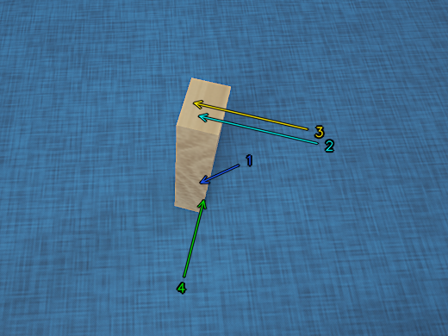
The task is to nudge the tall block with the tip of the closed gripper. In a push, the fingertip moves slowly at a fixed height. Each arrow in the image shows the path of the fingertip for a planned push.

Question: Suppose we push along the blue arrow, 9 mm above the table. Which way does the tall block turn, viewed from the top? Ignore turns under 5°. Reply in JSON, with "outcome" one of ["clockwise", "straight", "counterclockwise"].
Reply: {"outcome": "counterclockwise"}
